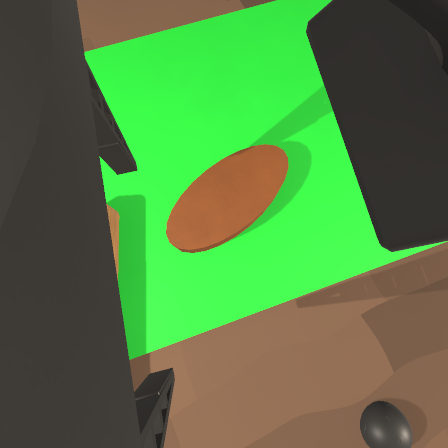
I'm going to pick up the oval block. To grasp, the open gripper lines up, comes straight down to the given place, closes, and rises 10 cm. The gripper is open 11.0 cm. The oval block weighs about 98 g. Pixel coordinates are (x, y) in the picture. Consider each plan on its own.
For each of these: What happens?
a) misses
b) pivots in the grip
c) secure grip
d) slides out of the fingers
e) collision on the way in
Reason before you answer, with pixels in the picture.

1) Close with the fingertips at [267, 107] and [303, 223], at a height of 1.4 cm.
Way in: clear.
The fingers overlap it by 0.7 cm from their tips.
They meet a corner or a slope.
That's too steep for friction to hold.
Answer: d

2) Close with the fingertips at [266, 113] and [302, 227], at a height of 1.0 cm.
Way in: clear.
The fingers overlap it by 1.1 cm from their tips.
They meet a corner or a slope.
That's too steep for friction to hold.
Answer: d
